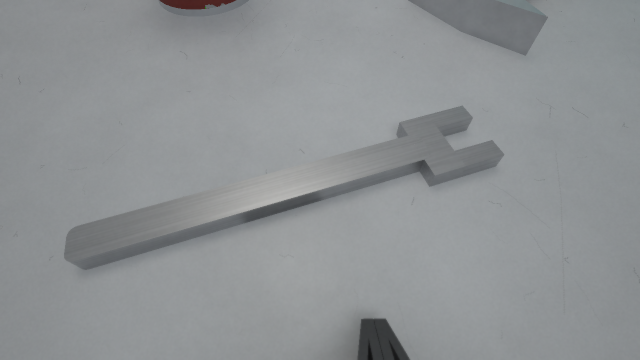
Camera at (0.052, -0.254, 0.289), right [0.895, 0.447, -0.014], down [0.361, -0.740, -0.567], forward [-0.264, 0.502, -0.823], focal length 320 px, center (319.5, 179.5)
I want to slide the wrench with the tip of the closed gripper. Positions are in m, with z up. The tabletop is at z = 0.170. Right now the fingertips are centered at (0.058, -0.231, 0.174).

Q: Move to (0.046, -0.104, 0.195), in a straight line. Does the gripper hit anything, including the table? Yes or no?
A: No
